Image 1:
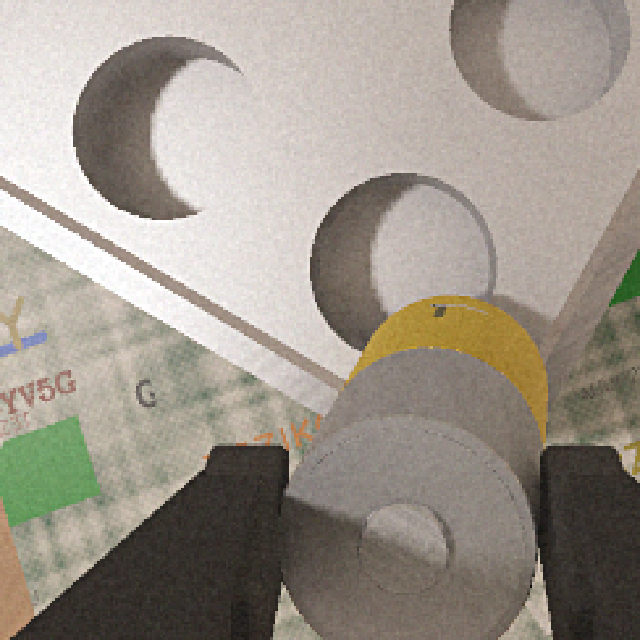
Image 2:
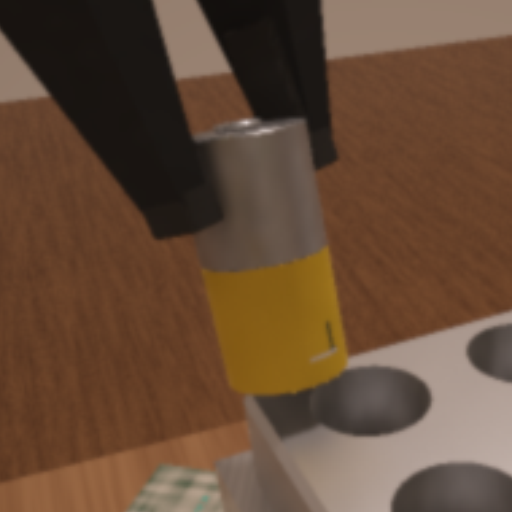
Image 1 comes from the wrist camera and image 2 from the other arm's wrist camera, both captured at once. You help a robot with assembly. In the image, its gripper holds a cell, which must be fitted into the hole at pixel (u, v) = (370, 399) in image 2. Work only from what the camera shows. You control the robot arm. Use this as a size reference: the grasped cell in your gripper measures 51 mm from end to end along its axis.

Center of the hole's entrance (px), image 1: (403, 266)
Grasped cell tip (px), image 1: (452, 388)
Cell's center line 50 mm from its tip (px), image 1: (404, 545)
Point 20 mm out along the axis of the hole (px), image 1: (401, 265)
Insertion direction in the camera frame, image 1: [-0.03, 0.16, 0.99]
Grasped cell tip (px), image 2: (289, 372)
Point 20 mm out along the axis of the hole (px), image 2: (366, 318)
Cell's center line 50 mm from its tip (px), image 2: (238, 129)
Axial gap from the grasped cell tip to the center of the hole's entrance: 5 mm
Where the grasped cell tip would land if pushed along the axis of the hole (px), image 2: (291, 392)
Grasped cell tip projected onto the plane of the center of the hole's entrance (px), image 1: (451, 385)
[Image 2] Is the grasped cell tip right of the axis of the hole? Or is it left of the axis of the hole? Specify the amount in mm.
Left, 17 mm
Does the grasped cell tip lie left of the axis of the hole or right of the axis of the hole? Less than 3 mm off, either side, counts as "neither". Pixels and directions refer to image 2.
Left
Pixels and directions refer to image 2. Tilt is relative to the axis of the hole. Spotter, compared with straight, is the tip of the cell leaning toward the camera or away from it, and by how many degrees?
Toward the camera, 13°
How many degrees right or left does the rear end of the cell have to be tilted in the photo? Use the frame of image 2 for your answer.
5° right.
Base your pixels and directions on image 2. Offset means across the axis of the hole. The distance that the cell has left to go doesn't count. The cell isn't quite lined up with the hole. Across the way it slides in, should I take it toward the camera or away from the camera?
toward
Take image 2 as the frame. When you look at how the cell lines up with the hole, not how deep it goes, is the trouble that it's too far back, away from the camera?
Yes
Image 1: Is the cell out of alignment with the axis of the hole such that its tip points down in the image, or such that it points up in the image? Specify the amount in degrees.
Up, 13°
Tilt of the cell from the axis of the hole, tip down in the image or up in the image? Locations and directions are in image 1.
Up
